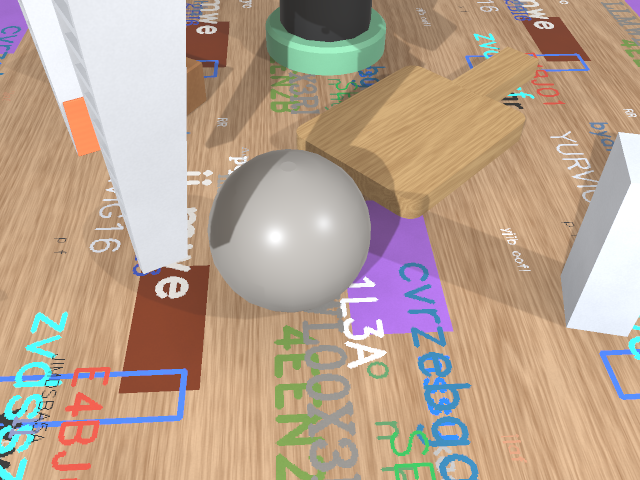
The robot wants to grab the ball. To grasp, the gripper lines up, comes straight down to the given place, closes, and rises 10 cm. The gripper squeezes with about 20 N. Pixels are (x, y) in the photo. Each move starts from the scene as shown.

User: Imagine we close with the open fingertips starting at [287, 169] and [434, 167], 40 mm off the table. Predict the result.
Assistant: A finger hits the ball on the way in.

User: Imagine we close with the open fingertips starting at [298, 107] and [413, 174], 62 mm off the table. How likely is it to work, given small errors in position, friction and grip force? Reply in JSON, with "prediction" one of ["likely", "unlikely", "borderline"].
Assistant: {"prediction": "unlikely"}
